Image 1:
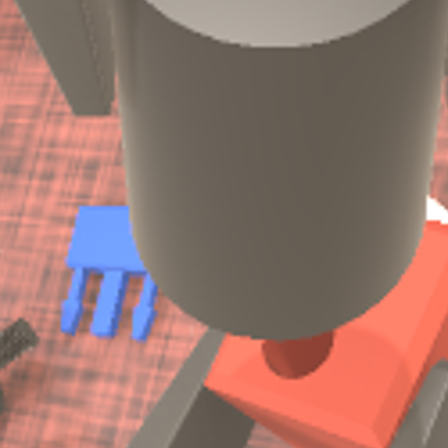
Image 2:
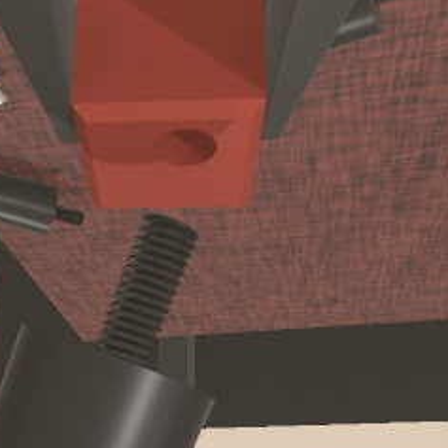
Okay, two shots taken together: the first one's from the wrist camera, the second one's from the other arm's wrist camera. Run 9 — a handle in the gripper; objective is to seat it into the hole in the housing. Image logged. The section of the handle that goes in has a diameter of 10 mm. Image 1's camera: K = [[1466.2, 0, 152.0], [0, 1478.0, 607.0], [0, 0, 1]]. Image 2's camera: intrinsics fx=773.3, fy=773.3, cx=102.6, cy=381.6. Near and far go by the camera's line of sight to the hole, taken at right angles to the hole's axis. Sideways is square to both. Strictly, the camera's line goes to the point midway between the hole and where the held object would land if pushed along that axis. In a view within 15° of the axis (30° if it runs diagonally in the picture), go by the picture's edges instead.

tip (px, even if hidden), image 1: [275, 297]
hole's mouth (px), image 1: [297, 341]
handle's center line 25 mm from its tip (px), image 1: [276, 196]
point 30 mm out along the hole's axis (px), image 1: [195, 254]
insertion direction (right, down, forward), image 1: [0.49, 0.18, 0.85]
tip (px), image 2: [171, 225]
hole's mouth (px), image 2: [184, 148]
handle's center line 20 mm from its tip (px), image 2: [126, 340]
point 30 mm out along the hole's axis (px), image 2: [183, 319]
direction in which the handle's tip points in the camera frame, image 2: [0.37, -0.93, 0.01]
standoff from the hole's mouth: 13.0 mm
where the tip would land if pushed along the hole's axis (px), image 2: [172, 155]
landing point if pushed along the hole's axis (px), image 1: [315, 332]
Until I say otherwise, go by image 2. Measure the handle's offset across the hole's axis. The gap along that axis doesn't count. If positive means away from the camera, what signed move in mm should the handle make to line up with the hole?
-1.9 mm
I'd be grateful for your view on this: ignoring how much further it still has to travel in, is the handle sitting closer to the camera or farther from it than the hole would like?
farther
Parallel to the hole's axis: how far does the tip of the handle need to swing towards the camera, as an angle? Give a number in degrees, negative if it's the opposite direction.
-14
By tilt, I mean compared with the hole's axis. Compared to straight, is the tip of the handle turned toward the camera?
Yes
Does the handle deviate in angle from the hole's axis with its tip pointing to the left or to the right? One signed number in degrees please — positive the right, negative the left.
21
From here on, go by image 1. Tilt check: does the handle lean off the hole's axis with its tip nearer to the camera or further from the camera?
further
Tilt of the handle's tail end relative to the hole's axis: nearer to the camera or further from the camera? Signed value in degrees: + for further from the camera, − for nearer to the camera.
-16
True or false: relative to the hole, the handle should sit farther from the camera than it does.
True
